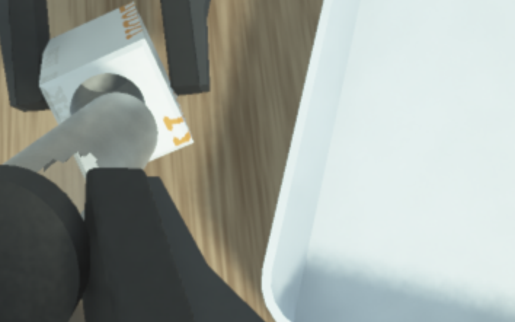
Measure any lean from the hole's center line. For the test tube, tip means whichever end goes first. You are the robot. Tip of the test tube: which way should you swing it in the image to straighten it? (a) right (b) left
b
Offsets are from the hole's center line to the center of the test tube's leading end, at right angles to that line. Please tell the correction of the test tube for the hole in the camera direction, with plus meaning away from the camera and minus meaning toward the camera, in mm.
+1.9 mm
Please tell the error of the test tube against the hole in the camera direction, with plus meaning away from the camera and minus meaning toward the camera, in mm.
-1.9 mm
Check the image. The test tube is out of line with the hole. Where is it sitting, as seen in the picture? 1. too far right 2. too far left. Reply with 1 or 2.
1
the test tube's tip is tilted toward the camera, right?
no
